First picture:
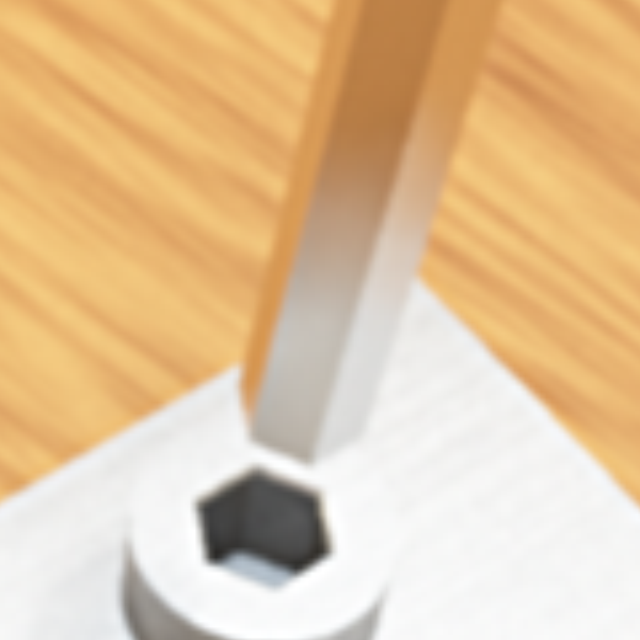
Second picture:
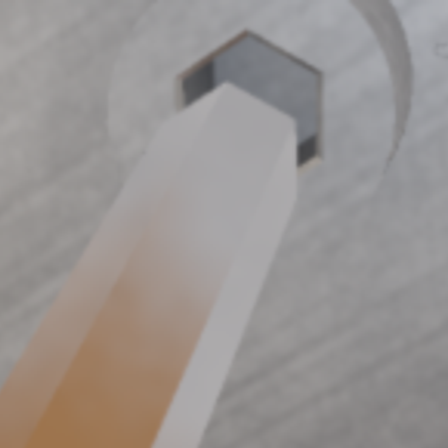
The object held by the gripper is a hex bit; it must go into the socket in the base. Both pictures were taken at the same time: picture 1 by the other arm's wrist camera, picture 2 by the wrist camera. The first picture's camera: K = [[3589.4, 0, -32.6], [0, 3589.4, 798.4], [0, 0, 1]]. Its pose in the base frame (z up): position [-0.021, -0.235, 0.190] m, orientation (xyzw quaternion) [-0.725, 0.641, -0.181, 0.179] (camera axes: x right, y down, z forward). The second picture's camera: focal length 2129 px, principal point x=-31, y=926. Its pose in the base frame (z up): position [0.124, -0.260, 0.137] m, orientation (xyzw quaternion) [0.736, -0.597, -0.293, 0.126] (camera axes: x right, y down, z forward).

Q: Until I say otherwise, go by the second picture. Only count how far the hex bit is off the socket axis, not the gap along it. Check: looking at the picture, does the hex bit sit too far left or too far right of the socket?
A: Too far right

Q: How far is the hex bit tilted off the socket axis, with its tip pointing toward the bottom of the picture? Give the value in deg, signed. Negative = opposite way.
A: -3

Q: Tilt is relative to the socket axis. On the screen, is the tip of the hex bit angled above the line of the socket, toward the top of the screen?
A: Yes
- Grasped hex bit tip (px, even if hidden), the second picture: x=230, y=158
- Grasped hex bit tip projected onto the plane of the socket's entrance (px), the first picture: x=279, y=519
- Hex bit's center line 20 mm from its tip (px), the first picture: x=361, y=197
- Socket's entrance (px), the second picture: x=248, y=119
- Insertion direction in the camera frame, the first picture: [-0.03, 0.49, 0.87]
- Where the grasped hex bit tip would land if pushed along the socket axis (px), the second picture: x=265, y=111
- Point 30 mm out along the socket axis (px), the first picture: x=328, y=190
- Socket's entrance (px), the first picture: x=264, y=526
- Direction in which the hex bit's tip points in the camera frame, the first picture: [-0.07, 0.45, 0.89]

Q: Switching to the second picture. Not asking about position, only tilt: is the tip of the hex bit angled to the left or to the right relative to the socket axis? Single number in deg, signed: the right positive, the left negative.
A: -2

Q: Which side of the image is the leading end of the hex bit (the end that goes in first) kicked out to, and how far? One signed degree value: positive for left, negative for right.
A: 2°
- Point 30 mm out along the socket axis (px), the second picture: x=122, y=286

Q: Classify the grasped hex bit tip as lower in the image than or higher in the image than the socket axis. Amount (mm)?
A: Higher, 0.5 mm
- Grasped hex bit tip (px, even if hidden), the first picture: x=299, y=415
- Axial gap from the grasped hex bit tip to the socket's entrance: 10.2 mm
